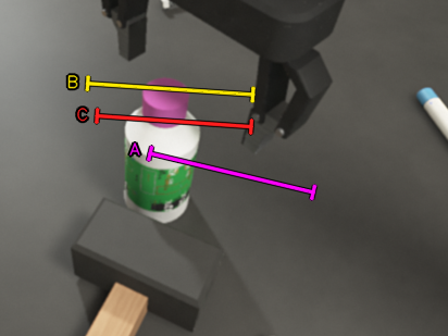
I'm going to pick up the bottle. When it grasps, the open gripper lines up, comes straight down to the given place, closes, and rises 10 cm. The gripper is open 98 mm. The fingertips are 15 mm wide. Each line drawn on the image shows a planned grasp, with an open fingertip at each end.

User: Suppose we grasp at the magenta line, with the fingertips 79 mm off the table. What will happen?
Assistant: A finger hits the bottle on the way in.
